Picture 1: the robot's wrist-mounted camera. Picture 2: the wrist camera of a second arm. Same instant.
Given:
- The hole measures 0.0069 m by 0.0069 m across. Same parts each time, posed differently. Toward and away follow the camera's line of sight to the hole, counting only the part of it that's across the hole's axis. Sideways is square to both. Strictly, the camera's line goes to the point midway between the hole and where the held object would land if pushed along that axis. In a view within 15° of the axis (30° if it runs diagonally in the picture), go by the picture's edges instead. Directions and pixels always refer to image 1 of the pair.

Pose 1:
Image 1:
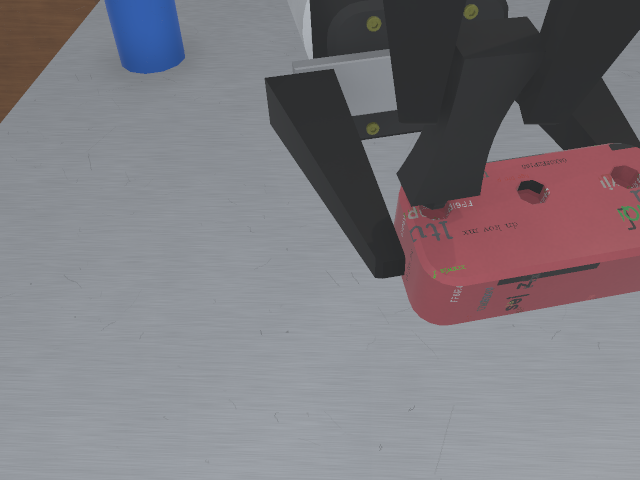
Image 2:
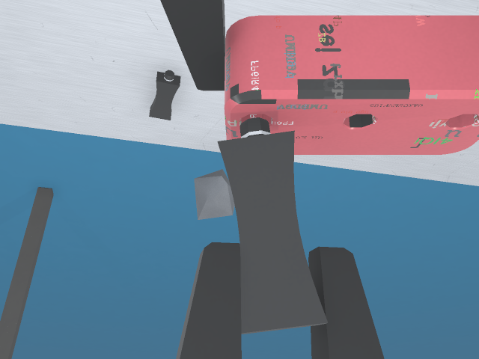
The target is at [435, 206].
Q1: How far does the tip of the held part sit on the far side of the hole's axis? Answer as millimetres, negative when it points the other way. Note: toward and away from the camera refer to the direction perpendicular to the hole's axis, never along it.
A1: 1
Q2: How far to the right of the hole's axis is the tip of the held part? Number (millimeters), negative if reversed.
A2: -1
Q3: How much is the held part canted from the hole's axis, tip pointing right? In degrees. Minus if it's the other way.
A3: -6
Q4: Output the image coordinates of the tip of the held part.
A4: [432, 199]
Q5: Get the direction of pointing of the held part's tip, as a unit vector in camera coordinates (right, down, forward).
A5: [-0.10, 0.58, 0.80]

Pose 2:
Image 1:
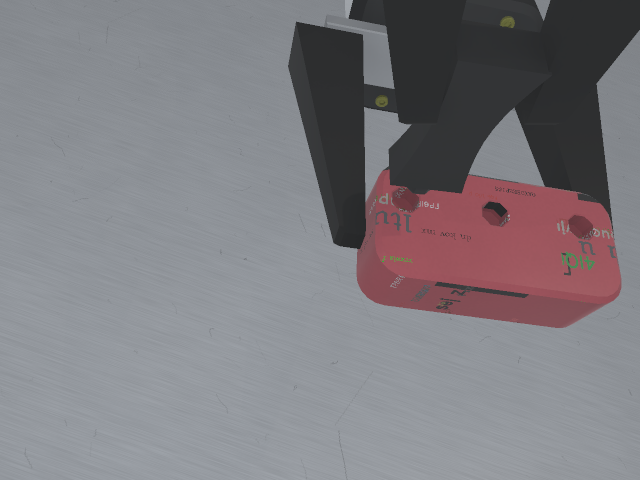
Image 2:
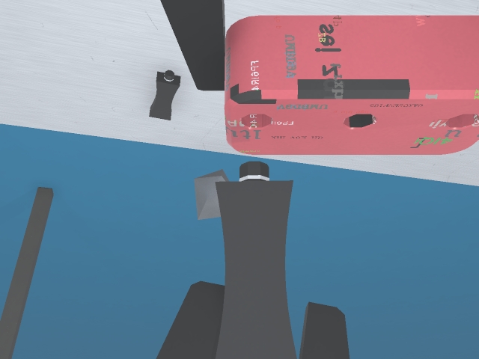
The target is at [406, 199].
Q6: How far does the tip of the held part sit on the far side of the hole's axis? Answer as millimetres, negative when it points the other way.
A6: -2
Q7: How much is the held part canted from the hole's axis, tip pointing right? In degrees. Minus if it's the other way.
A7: 0
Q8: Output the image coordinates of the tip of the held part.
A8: [417, 183]
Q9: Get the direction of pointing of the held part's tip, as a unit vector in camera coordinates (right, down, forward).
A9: [-0.18, 0.45, 0.87]

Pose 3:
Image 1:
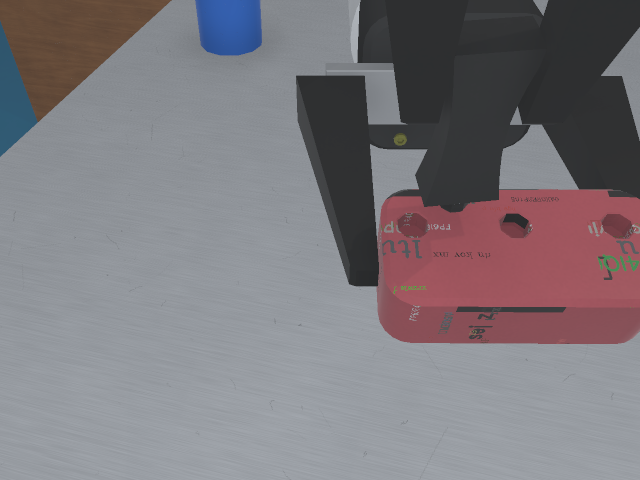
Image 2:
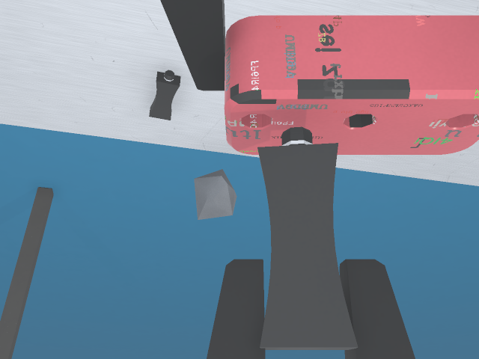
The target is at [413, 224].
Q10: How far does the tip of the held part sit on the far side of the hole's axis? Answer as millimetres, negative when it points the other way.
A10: 5
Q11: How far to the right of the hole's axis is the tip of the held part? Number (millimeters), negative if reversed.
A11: 7
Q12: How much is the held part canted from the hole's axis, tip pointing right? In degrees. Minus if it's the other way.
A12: 1
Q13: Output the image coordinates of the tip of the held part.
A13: [452, 202]
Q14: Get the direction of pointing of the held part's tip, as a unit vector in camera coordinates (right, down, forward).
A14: [0.01, 0.61, 0.79]
